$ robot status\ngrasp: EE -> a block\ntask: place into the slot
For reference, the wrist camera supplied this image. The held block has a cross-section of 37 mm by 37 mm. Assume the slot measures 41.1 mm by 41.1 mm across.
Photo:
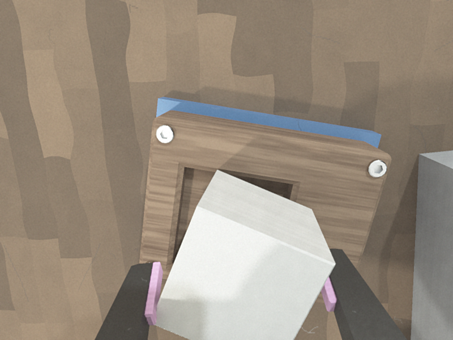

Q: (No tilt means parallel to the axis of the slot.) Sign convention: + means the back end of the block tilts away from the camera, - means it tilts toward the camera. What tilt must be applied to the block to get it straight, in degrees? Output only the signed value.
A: +3

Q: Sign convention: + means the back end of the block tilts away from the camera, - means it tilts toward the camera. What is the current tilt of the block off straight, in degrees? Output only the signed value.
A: -3

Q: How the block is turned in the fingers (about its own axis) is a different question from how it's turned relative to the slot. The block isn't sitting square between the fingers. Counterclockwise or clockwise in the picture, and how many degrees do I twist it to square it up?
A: Counterclockwise, 27°

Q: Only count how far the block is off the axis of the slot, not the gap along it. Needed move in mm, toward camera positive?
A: 1 mm

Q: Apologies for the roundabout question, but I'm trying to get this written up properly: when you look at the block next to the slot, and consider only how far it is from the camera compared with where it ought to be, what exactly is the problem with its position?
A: It's too far from the camera

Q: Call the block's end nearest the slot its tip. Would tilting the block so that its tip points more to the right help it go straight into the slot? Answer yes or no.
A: no

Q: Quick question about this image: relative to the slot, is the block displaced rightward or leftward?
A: It's displaced rightward.

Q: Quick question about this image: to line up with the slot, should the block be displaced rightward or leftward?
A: It should be displaced leftward.

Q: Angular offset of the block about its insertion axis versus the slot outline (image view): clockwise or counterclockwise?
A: clockwise

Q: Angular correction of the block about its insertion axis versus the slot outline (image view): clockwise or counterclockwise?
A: counterclockwise

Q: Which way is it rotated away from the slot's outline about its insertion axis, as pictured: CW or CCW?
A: CW
